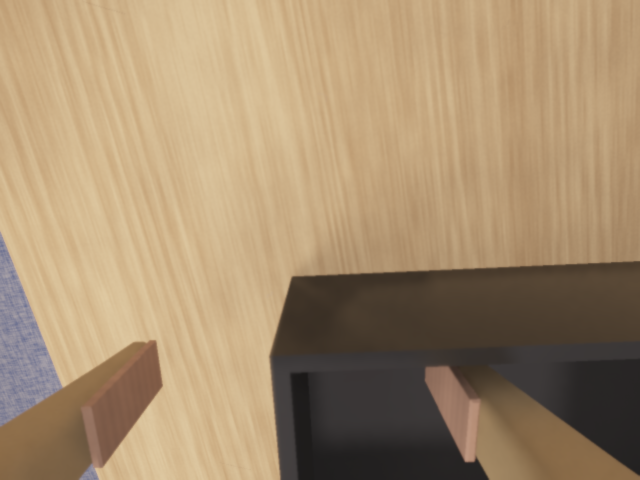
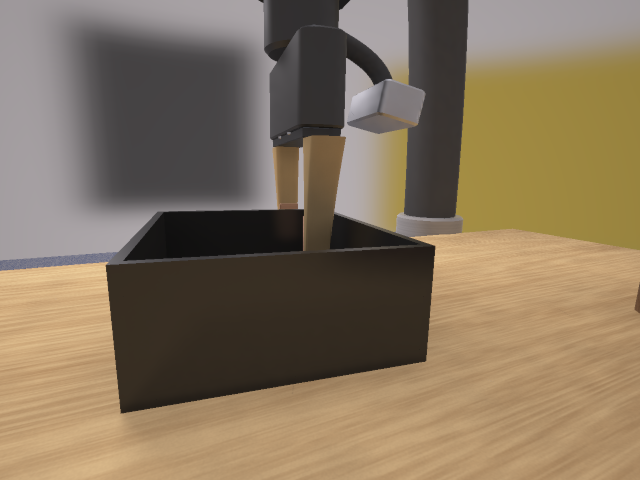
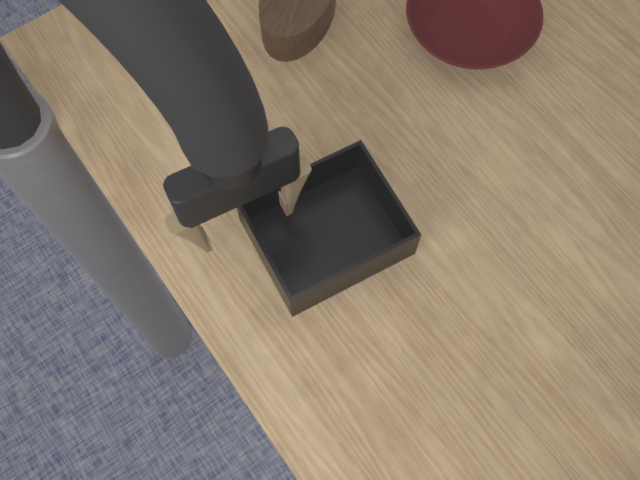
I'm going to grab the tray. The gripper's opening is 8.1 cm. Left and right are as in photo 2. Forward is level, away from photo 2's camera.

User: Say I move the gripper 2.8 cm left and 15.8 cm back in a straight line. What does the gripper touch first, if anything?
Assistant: The tray
